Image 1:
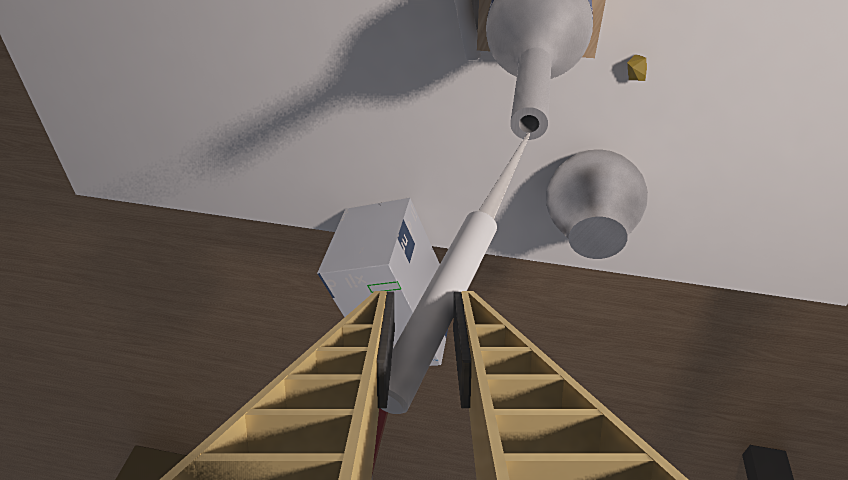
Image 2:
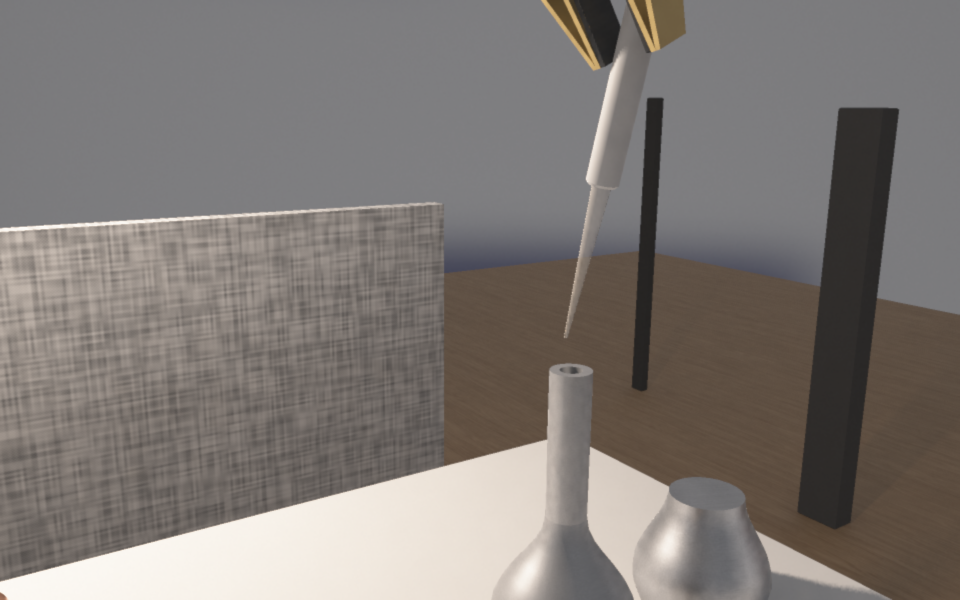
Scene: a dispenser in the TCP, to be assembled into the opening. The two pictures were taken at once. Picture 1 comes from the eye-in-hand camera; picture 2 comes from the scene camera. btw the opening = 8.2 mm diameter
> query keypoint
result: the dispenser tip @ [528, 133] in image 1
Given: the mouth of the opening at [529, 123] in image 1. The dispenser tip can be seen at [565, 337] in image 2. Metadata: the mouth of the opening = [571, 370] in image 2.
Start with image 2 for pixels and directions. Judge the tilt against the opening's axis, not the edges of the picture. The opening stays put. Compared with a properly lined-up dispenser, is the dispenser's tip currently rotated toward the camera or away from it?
The tip is rotated 8° away from the camera.
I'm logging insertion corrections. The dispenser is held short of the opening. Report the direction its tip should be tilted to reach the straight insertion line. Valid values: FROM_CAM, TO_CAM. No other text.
TO_CAM
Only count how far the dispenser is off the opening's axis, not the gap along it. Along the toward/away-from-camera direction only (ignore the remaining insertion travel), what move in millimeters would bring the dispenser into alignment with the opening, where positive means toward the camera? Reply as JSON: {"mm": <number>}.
{"mm": -2}
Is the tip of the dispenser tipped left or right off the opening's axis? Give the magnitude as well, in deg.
left, 10°
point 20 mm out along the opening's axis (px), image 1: [526, 151]
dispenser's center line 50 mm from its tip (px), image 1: [486, 214]
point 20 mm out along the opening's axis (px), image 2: [573, 314]
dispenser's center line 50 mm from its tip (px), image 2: [598, 197]
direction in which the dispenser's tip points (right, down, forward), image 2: [-0.17, 0.91, 0.37]
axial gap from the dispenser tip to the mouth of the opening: 12 mm
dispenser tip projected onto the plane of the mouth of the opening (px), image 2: [564, 371]
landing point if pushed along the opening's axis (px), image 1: [530, 117]
